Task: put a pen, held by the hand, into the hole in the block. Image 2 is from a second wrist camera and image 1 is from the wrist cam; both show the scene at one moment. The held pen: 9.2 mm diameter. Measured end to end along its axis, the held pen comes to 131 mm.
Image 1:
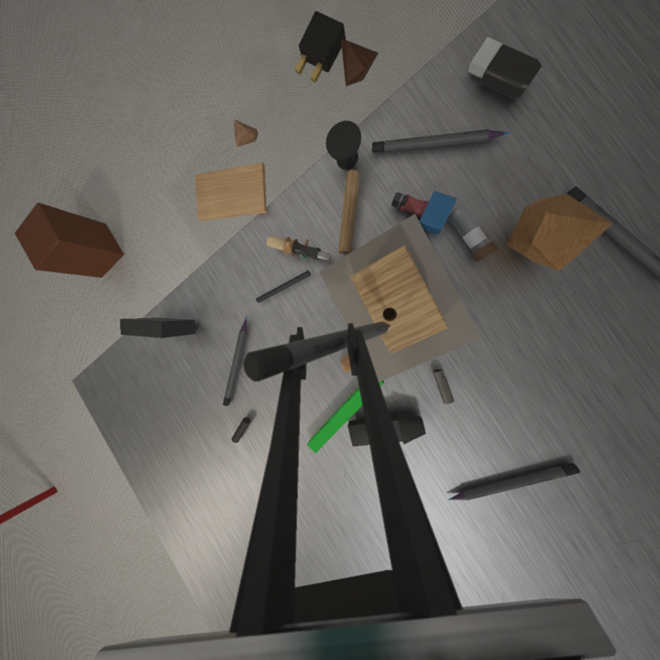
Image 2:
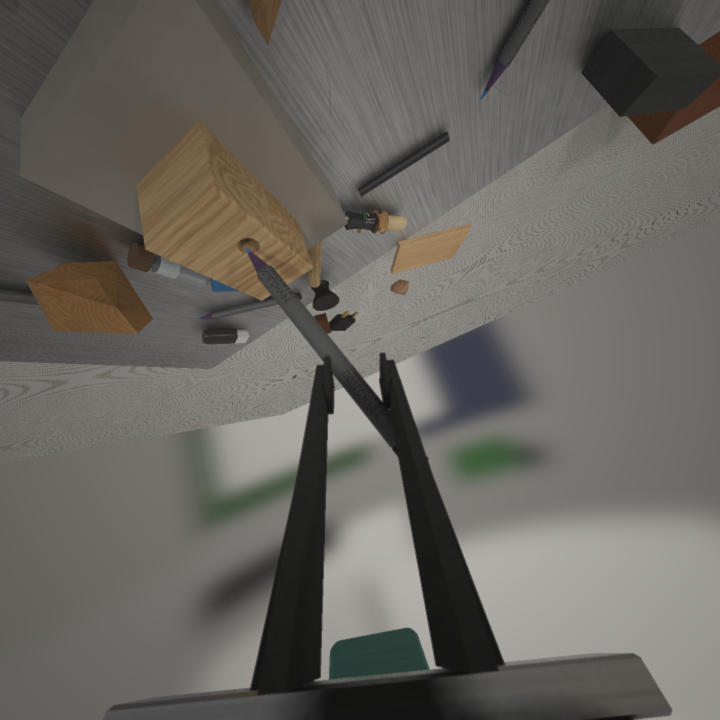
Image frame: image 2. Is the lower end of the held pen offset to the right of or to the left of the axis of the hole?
left
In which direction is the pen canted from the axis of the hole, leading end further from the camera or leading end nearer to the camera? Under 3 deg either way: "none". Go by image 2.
further
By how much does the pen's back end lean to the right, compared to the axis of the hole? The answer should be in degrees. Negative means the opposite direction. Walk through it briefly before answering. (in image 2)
Leading end at (245,247)
50 mm back along its center line: (302,318)
If it were straight, that would be at (269,335)
The difference has a component of 35.9 px to the right
At about 2.25 px/mm, that's 35.9 / 2.25 = 16.0 mm
Its back end leans asin(16.0 / 50) = 19° that way, so its leading end points to the left
Final answer: 19
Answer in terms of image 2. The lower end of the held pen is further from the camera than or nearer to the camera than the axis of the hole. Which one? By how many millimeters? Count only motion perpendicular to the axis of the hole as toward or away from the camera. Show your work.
Leading end at (245,247), hole at (248,246)
Gap along the axis ≈ 8.6 mm
Pushed straight in, it lands at (242,234)
Its miss has a component of 12.5 px nearer to the camera
Scale that way ≈ 1.51 px/mm
Offset = 12.5 / 1.51 = 8.3 mm
Final answer: nearer, 8.3 mm
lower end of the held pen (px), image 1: (390,325)
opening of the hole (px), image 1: (389,314)
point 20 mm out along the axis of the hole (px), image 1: (390,314)
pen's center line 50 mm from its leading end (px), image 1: (364,333)
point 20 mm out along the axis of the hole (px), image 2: (257,276)
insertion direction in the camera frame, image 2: [-0.33, -0.91, 0.24]
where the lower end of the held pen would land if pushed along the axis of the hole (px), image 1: (389,324)
